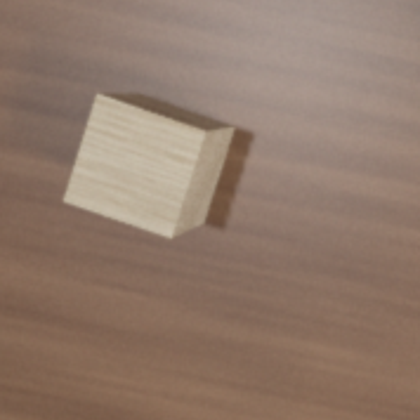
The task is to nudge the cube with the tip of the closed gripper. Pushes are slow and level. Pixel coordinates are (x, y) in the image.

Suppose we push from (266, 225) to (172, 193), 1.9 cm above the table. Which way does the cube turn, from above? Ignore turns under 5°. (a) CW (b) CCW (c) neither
a
